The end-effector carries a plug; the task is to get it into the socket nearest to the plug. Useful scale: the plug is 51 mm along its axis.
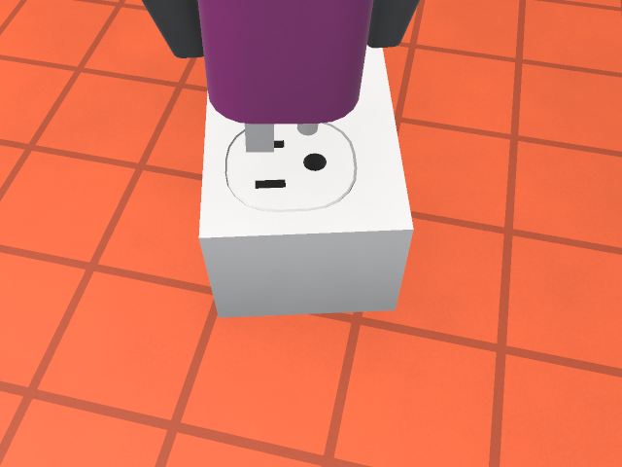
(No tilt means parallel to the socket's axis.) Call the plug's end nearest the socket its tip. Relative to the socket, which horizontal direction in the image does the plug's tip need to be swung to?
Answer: Right
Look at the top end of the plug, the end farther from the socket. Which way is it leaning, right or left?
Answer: Right
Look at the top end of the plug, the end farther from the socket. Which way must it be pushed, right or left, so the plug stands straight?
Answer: Left
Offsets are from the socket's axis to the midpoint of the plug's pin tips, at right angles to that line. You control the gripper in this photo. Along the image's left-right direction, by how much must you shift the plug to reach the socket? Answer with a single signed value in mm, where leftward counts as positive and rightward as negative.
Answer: -1.8 mm
